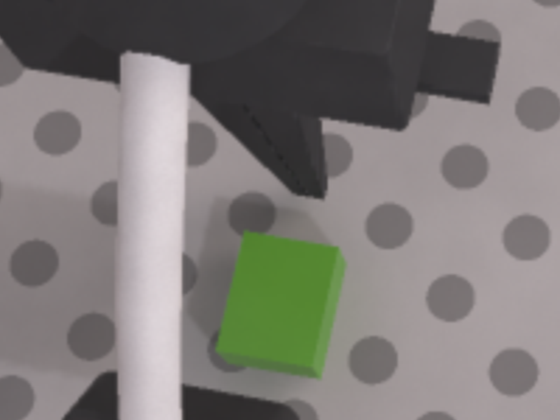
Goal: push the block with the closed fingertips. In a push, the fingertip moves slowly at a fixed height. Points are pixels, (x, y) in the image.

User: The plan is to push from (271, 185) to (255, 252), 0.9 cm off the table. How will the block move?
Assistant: It slides, and turns counterclockwise by about 5° (seen from above).
